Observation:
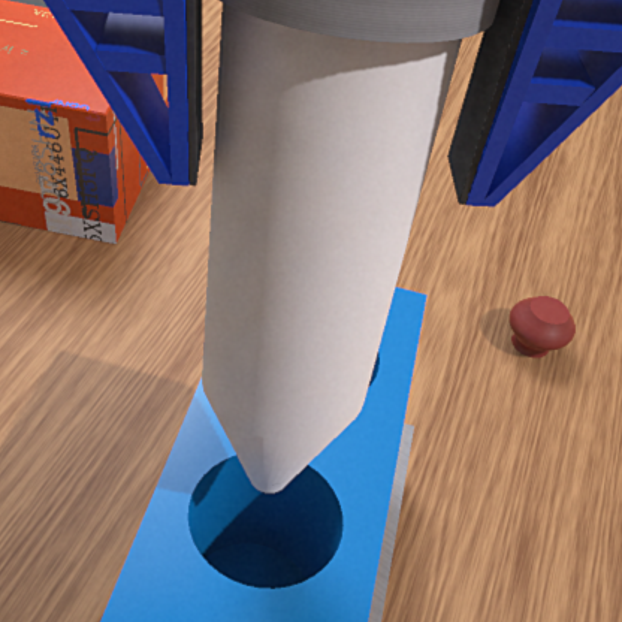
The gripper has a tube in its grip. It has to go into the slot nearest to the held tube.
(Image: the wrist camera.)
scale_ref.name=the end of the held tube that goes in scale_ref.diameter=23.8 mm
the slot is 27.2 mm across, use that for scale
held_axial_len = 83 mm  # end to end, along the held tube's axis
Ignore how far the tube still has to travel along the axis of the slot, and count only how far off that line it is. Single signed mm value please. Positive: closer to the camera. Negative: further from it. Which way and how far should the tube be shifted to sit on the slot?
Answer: 2
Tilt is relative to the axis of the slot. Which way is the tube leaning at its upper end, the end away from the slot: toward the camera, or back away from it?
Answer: Back away from it
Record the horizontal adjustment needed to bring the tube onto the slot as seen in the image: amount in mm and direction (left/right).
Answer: 1 mm right
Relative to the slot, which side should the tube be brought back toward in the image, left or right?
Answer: Right
